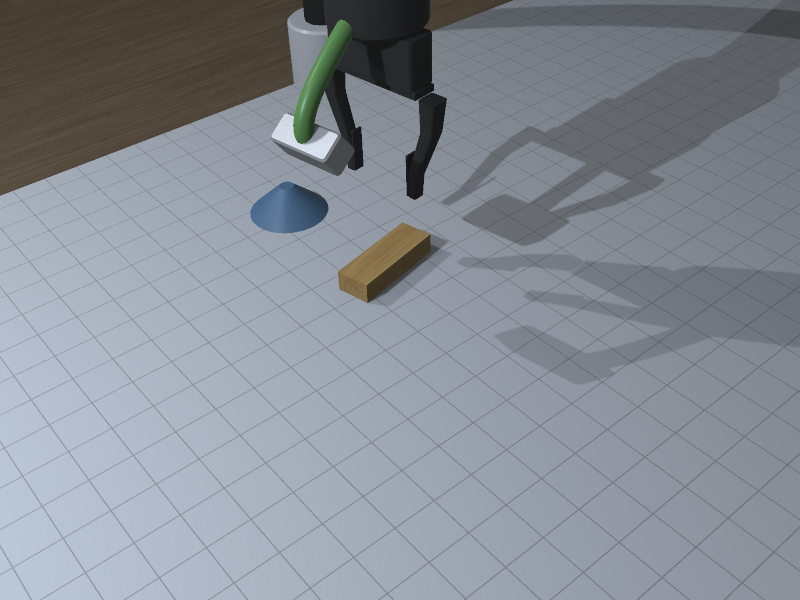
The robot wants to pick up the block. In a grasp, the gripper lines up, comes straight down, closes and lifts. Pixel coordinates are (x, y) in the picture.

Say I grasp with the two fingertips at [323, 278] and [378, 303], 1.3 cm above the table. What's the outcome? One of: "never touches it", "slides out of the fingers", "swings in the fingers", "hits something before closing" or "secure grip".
never touches it
